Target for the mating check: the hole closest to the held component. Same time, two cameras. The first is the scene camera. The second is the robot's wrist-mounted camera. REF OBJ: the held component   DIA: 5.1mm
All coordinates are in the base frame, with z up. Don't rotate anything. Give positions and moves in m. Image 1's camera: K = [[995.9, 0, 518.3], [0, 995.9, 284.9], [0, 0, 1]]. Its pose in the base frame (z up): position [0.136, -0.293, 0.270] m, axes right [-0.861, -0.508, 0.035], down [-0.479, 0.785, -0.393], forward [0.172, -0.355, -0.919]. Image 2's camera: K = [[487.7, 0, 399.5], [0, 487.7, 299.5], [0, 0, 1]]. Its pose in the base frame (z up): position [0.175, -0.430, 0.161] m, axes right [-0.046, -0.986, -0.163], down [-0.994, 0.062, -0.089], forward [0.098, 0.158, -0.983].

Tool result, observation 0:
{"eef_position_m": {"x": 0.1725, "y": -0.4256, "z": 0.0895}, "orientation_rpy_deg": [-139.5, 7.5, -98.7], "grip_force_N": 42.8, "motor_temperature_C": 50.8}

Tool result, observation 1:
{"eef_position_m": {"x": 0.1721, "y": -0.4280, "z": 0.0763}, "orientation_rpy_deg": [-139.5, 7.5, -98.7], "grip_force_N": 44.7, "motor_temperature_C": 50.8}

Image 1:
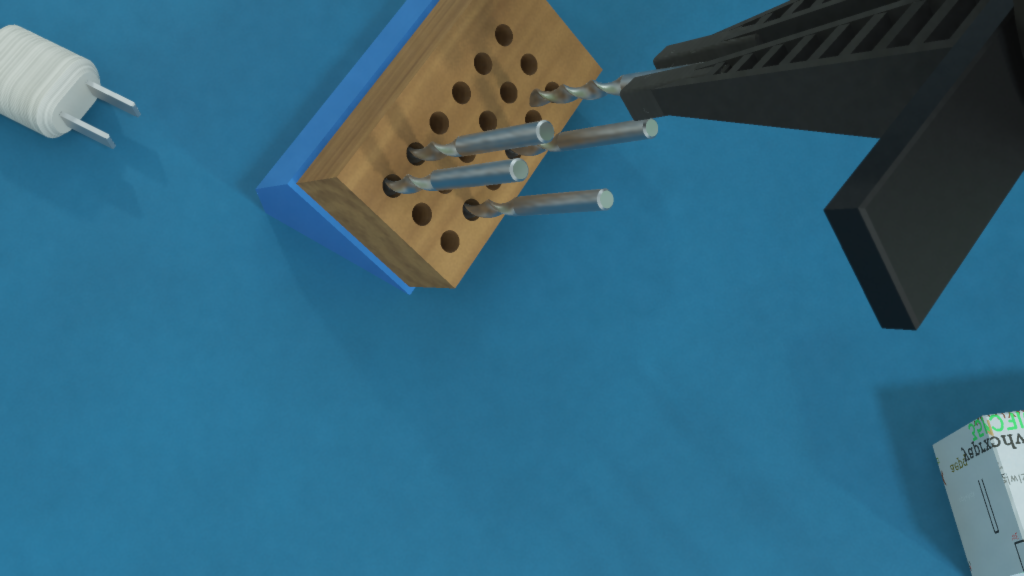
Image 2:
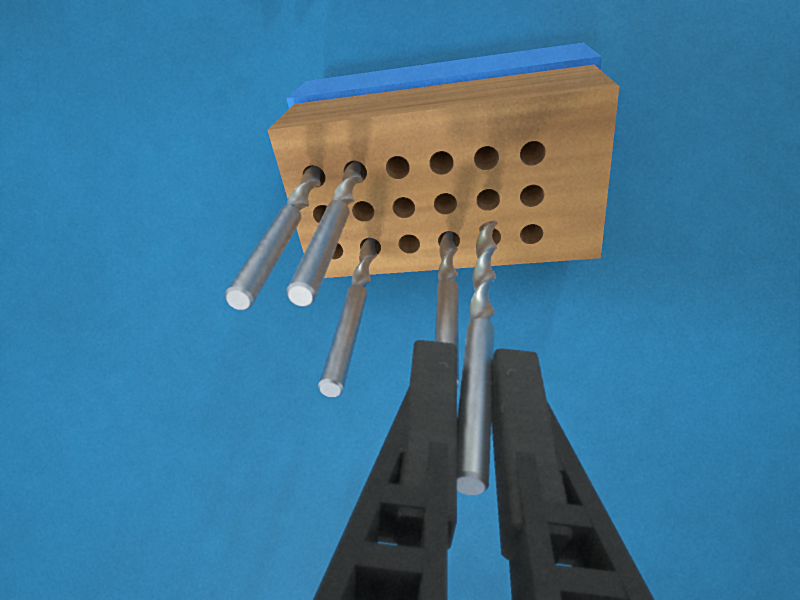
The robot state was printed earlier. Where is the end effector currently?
{"x": 0.1721, "y": -0.4280, "z": 0.0763}
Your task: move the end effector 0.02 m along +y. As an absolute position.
{"x": 0.1721, "y": -0.4080, "z": 0.0763}
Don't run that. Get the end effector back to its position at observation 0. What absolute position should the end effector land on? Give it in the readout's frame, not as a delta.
{"x": 0.1725, "y": -0.4256, "z": 0.0895}
